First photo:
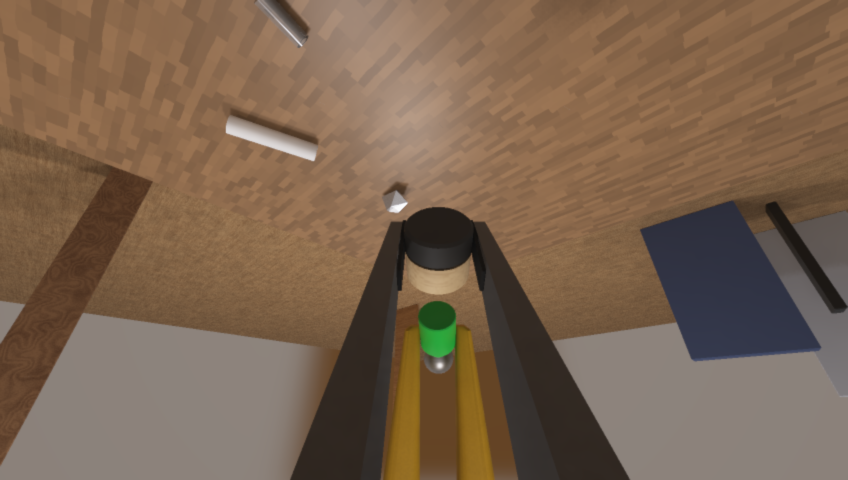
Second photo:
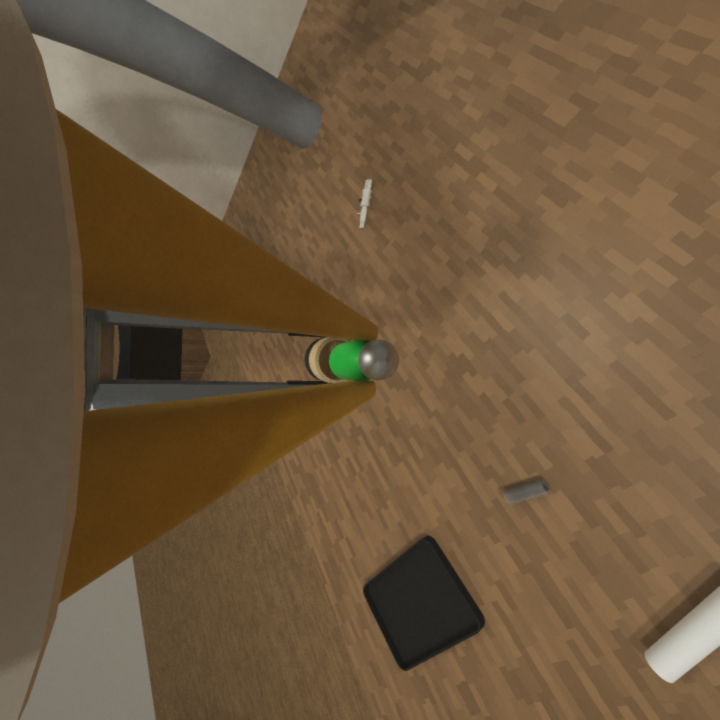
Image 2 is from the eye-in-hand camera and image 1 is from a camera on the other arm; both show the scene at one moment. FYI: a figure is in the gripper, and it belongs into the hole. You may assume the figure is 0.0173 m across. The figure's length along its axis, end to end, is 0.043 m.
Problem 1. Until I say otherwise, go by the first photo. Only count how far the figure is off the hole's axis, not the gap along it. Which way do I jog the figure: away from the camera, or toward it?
away
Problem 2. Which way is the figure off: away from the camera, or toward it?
toward
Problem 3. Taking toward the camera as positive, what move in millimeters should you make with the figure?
-4 mm
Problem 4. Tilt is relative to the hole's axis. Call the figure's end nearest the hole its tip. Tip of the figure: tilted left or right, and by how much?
Left by 2°
